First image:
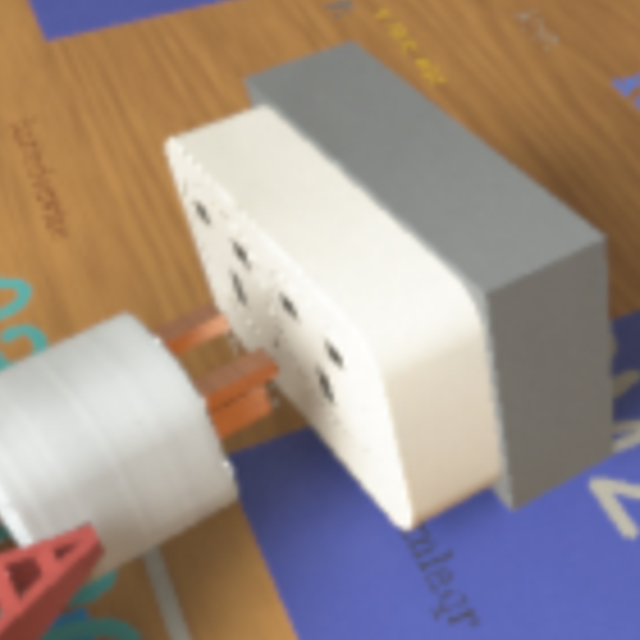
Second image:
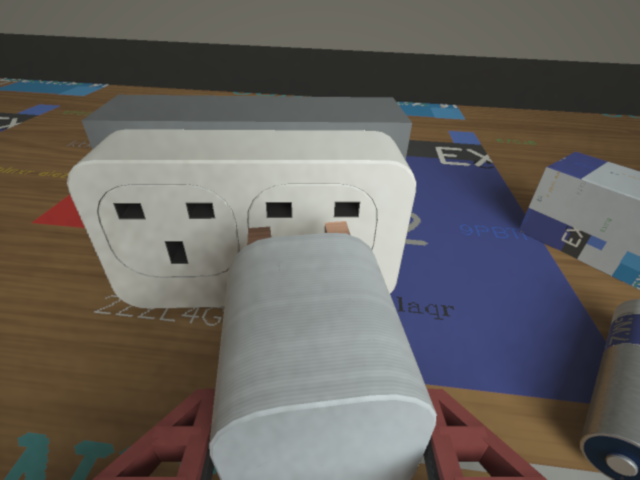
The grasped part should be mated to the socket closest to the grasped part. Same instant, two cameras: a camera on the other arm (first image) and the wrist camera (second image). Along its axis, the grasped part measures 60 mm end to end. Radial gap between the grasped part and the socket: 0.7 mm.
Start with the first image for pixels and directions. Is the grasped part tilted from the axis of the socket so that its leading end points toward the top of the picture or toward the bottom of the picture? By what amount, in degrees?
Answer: 3° up

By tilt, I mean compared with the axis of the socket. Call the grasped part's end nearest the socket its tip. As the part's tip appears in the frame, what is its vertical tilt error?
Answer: Tip tilted up

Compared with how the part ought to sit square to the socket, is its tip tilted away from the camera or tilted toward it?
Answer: Away from the camera

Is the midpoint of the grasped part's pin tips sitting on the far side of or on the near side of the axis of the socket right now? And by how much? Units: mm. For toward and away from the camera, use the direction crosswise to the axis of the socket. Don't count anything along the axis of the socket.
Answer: 2.5 mm to the far side

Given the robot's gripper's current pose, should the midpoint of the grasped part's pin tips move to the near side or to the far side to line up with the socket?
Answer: near side
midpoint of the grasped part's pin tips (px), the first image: (256, 369)
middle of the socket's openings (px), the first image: (319, 361)
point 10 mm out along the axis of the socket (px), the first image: (280, 380)
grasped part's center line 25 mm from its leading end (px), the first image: (155, 421)
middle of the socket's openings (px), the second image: (312, 233)
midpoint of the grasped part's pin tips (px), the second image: (299, 254)
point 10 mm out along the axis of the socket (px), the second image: (314, 252)
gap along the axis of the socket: 13.0 mm
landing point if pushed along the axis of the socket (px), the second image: (298, 229)
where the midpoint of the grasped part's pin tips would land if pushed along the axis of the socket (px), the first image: (308, 345)

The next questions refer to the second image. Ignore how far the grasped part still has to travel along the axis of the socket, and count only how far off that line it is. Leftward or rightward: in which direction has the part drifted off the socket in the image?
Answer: Leftward

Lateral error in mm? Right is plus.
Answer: -4.7 mm
